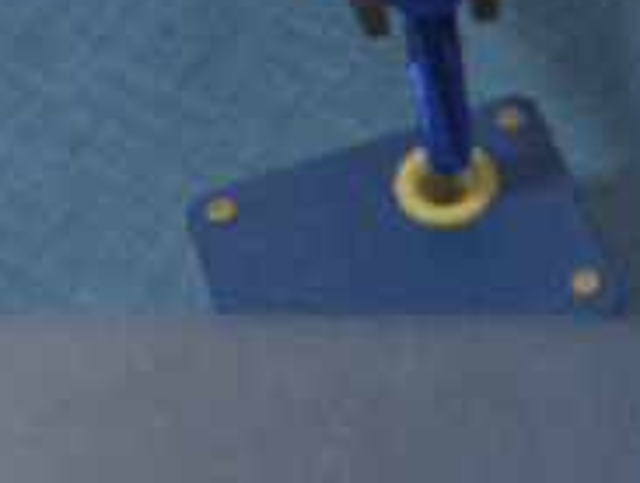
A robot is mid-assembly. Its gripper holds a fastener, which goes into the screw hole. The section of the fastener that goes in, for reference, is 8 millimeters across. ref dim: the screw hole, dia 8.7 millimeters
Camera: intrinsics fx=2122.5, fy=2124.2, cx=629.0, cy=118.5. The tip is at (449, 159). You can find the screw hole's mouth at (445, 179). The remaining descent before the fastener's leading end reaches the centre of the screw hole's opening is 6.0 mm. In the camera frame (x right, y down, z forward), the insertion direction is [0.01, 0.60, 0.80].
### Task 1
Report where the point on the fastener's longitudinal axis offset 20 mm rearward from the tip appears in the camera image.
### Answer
(437, 66)
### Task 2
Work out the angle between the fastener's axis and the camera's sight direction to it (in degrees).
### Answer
45
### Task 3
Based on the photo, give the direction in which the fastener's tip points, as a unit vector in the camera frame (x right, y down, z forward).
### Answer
[0.04, 0.71, 0.71]
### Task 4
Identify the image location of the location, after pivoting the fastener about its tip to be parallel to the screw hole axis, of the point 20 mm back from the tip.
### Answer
(439, 80)
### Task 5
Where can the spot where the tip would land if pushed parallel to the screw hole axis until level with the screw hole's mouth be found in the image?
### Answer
(452, 181)
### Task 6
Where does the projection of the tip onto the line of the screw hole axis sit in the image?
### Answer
(442, 157)
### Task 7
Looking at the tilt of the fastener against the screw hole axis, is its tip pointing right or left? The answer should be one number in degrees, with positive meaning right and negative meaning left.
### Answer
0
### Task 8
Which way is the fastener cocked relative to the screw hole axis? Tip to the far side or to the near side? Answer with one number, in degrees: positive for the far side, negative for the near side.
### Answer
-8
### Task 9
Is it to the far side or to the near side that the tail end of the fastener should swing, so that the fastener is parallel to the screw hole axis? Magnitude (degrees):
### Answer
8° to the near side
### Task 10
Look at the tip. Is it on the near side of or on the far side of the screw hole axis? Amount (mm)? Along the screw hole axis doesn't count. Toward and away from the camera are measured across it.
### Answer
0.5 mm to the near side
